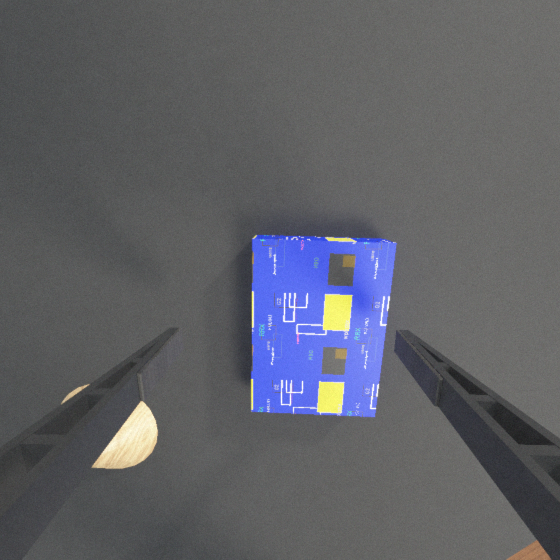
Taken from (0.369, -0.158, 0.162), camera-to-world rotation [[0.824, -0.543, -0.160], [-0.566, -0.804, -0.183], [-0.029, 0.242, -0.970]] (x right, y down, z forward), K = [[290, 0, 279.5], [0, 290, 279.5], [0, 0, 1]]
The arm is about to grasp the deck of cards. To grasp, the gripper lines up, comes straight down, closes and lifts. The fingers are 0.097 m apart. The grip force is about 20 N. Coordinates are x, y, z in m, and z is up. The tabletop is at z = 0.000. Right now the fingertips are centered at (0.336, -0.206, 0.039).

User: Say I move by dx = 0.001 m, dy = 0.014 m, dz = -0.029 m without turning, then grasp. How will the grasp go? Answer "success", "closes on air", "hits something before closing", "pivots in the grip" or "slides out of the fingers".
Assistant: hits something before closing

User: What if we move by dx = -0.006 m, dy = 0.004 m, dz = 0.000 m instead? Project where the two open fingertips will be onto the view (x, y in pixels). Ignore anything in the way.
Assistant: (166, 338) and (377, 341)

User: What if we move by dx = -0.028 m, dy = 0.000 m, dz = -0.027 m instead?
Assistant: (161, 342) and (333, 344)
